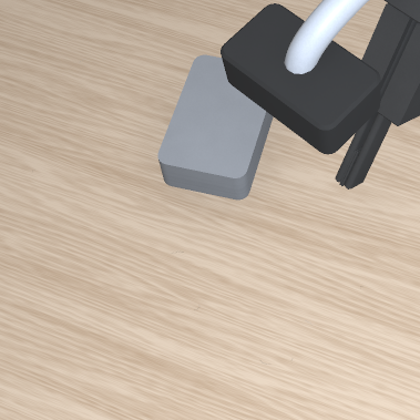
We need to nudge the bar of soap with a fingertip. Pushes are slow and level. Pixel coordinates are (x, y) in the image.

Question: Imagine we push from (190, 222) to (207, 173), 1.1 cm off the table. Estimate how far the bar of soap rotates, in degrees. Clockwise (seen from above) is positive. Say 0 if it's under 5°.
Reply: 0
